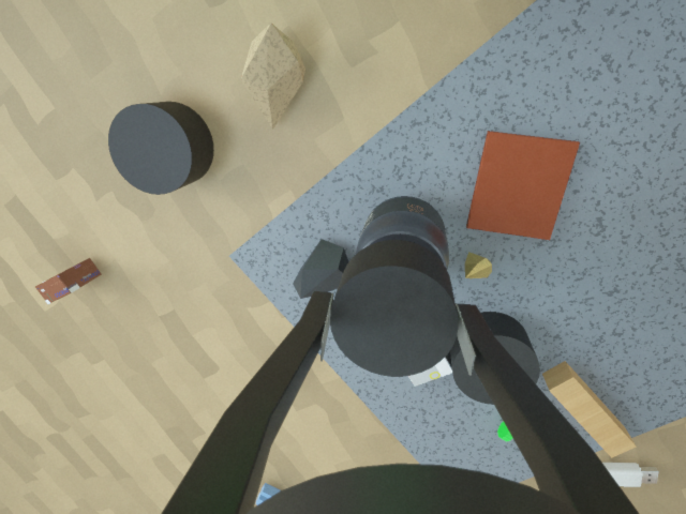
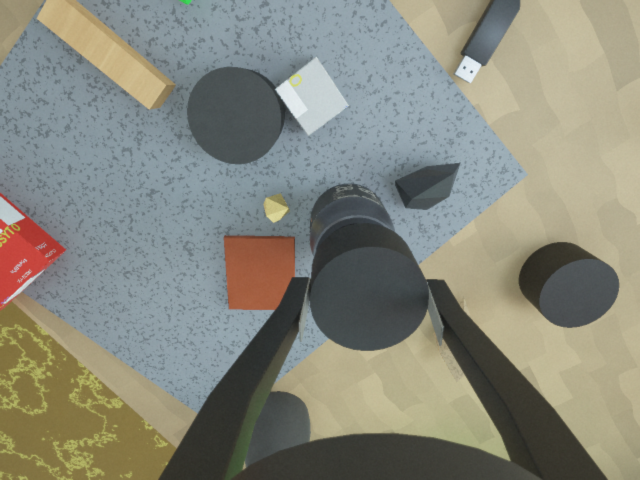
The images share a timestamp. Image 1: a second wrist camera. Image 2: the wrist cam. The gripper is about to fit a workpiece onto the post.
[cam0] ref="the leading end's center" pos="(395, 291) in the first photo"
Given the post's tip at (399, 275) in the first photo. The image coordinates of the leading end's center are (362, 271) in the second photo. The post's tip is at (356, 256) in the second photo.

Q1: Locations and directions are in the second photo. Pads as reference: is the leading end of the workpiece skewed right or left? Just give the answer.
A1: Left
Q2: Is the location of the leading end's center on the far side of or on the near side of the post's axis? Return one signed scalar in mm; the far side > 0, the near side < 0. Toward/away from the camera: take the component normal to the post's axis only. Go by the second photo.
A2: 0.4
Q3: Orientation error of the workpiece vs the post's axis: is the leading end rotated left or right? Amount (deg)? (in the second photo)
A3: 1 degree right
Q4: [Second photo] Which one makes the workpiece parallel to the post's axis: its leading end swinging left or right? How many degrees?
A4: 1 degree left
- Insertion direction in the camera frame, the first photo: [0.16, -0.38, 0.91]
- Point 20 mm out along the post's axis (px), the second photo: (360, 272)
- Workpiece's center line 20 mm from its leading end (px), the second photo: (366, 289)
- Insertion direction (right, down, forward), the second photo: [-0.01, -0.37, 0.93]
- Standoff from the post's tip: 19.2 mm
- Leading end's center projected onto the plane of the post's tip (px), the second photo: (359, 256)
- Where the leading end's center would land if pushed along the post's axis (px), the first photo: (397, 275)
